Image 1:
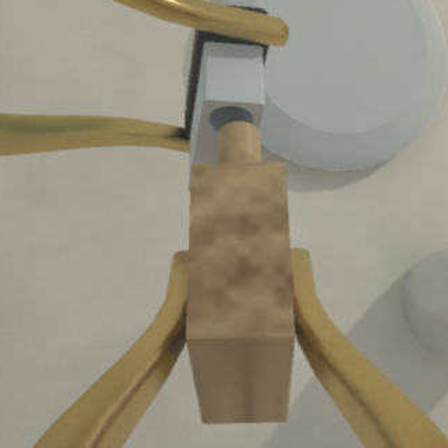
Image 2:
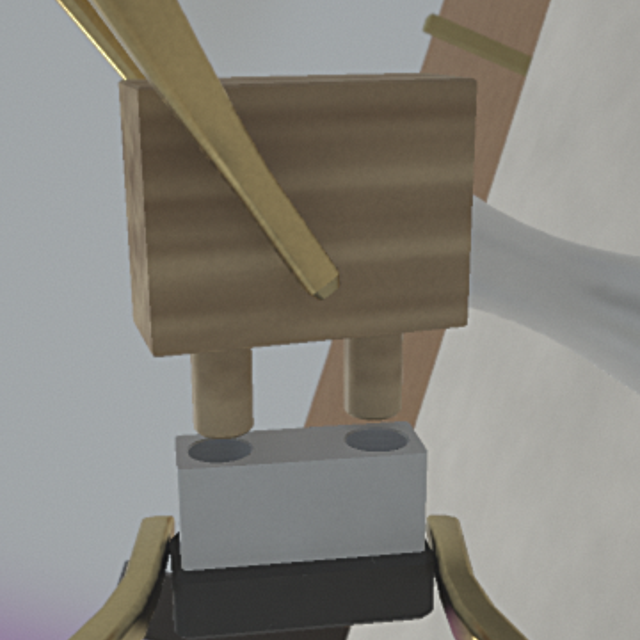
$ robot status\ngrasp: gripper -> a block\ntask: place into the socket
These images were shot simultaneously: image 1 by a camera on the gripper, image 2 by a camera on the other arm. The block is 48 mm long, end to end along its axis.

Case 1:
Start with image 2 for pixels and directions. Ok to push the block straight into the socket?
Not yet. Roll the block 9 degrees clockwise, as seen from its rear end. Move the block 3.7 mm nearer to the camera. Then guide it straight in.
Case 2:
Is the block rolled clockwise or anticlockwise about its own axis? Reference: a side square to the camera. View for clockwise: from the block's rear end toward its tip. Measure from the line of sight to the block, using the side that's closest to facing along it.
anticlockwise
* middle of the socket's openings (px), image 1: (223, 151)
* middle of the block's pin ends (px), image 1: (240, 162)
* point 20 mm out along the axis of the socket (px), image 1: (223, 233)
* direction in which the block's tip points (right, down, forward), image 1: [-0.02, -0.80, 0.60]
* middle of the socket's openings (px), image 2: (298, 444)
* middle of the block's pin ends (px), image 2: (299, 420)
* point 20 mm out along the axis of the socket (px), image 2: (297, 309)
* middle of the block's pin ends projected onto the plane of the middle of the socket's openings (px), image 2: (300, 434)
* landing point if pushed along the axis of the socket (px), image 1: (239, 154)
